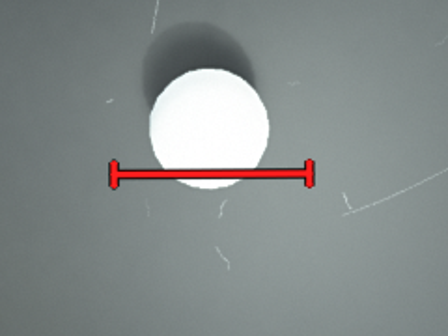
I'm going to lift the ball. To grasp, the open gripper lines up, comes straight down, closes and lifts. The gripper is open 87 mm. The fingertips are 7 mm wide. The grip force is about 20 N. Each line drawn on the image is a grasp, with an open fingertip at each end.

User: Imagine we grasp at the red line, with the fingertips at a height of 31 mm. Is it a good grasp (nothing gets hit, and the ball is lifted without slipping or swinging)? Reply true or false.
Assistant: false
